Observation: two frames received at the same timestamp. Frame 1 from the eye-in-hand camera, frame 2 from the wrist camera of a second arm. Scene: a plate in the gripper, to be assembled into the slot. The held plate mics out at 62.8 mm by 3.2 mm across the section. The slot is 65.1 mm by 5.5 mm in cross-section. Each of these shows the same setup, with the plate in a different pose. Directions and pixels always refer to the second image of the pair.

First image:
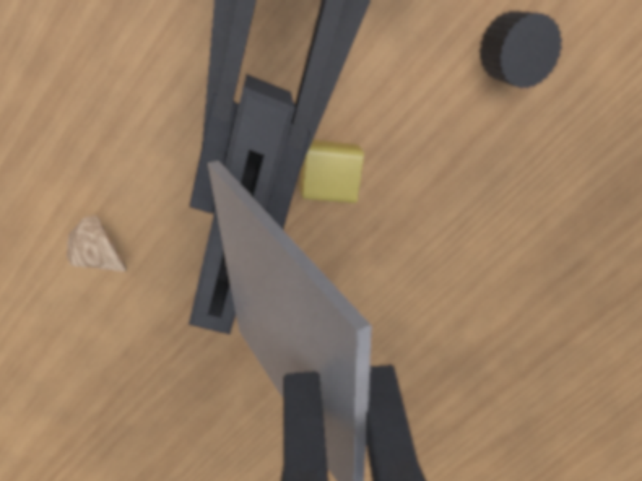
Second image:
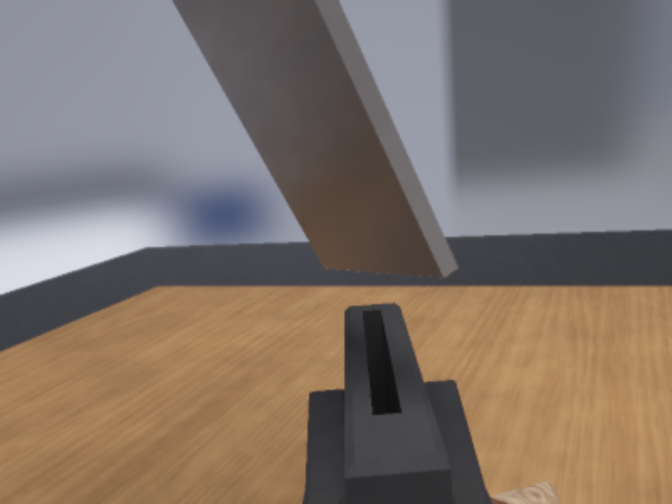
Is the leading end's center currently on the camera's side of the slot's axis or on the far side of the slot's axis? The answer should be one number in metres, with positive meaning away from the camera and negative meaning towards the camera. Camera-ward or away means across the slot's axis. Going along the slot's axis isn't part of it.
-0.002
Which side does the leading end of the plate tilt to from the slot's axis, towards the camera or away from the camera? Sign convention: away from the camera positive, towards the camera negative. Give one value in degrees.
1
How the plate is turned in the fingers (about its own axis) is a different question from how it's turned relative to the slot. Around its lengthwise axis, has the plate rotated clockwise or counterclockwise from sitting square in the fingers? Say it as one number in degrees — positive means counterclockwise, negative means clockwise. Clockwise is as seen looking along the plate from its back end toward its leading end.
-2
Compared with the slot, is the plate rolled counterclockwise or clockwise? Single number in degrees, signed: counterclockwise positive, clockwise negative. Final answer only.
23
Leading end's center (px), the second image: (376, 268)
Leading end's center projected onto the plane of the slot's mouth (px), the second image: (381, 354)

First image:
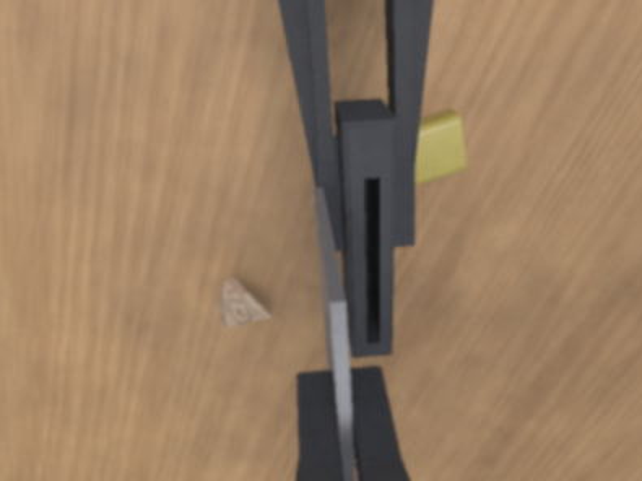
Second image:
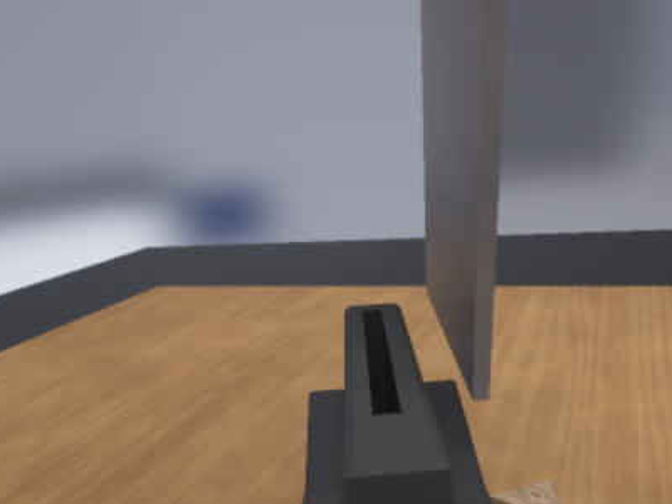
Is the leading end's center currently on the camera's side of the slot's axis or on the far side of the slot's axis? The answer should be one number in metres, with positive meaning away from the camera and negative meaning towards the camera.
0.003
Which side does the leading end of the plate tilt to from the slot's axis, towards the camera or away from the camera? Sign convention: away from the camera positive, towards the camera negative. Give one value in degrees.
3
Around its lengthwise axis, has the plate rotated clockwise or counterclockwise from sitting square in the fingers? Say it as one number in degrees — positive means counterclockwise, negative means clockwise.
0
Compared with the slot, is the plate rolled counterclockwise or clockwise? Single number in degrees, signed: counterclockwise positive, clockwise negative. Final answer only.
0
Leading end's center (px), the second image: (451, 335)
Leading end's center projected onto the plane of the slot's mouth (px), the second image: (451, 343)

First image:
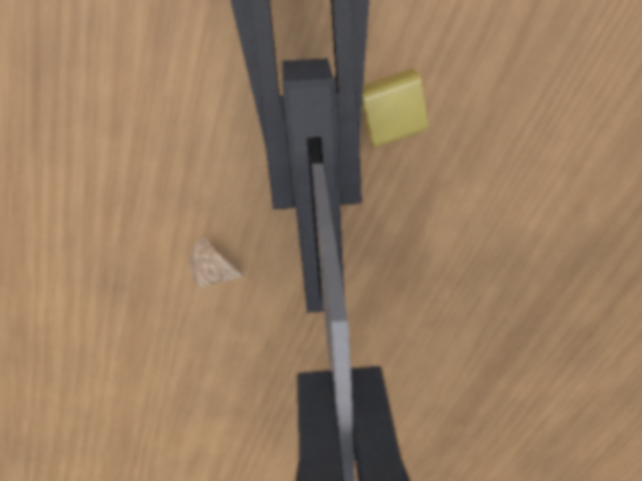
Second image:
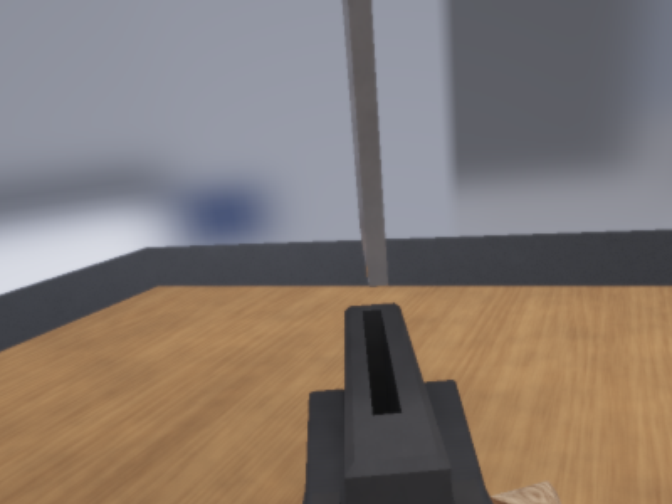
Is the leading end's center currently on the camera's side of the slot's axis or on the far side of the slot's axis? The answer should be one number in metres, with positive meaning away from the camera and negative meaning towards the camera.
0.000
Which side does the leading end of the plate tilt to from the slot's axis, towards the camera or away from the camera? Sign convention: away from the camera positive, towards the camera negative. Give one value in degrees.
0
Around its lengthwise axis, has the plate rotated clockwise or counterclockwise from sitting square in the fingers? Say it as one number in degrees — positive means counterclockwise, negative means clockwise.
0
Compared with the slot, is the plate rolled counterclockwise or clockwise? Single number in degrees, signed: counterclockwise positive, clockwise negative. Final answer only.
0
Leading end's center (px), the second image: (370, 250)
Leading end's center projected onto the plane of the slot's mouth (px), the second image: (377, 350)
